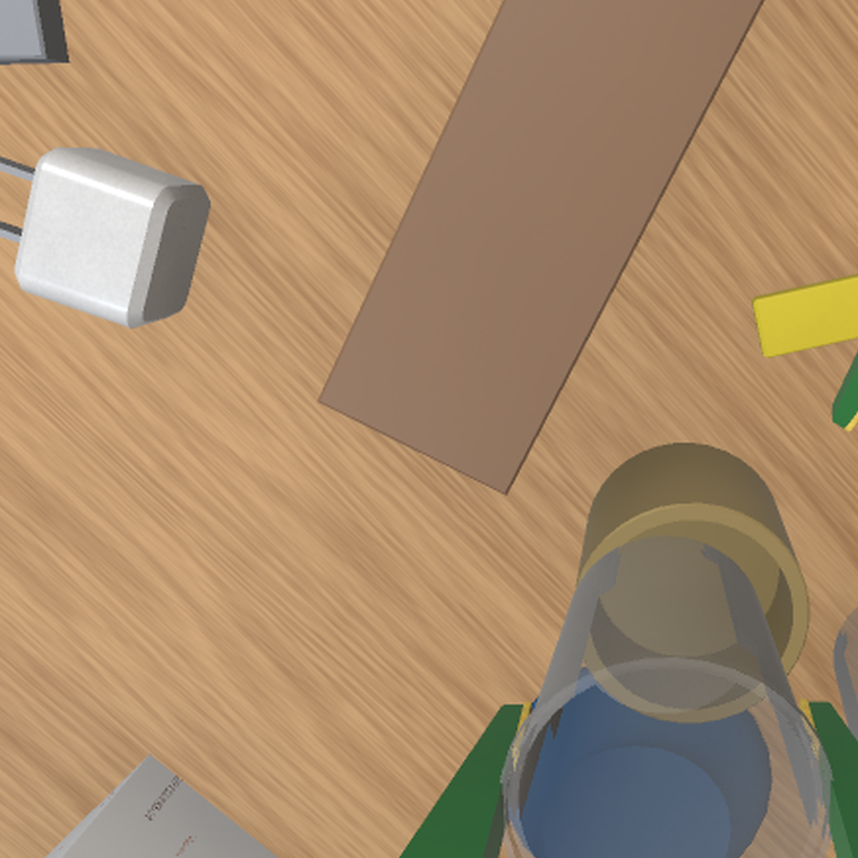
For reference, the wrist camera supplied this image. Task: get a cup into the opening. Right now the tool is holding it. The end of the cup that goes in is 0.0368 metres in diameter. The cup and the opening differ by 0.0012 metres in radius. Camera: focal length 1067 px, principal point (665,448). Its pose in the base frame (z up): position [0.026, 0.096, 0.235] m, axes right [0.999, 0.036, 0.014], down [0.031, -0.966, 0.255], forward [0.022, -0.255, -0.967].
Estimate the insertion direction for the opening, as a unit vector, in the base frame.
[0.00, 0.00, -1.00]
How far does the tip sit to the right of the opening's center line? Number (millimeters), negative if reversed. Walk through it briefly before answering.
Tip at (665,627), opening at (691,617)
Gap along the axis ≈ 4.2 mm
Pushed straight in, it lands at (665,618)
Its miss has a component of 26.3 px left
Scale that way ≈ 5.21 px/mm
Offset = 26.3 / 5.21 = 5.0 mm
Answer: -5.0
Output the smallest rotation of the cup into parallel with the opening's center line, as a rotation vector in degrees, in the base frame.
[0, 1, 0]
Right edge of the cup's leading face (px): (762,622)
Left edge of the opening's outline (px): (589,623)
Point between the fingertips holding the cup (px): (666,716)
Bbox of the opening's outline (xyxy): [589, 520, 793, 709]
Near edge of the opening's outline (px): (685,520)
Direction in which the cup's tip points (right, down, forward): [0.00, -0.26, 0.96]
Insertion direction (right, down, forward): [-0.01, -0.26, 0.97]
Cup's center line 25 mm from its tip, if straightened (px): (667,691)
